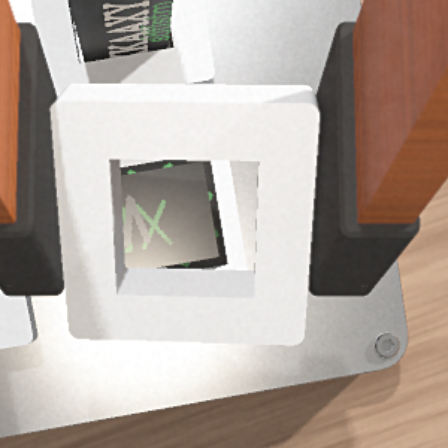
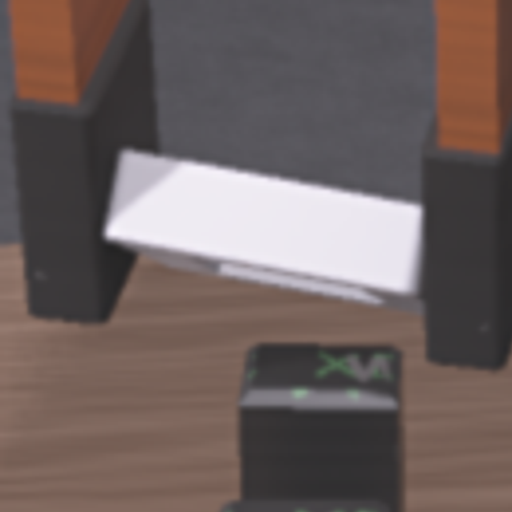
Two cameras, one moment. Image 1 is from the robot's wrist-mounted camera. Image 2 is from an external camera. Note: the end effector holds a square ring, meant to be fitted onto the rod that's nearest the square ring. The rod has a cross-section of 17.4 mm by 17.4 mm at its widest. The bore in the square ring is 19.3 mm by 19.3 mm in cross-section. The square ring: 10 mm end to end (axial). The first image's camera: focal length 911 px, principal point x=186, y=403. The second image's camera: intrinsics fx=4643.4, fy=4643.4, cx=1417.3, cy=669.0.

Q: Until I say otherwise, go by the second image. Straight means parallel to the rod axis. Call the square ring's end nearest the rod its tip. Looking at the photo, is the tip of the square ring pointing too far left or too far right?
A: It's pointing too far left.
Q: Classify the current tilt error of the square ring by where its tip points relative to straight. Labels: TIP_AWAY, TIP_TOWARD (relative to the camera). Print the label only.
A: TIP_TOWARD
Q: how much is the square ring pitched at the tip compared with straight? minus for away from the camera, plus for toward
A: +24°
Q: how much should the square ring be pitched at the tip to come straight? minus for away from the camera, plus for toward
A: -24°
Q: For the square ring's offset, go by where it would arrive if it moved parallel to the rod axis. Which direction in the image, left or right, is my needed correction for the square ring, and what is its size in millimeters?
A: Right, 3 mm
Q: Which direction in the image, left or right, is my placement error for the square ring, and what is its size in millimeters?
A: Left, 3 mm
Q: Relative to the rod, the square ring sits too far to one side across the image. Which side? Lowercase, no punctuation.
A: left
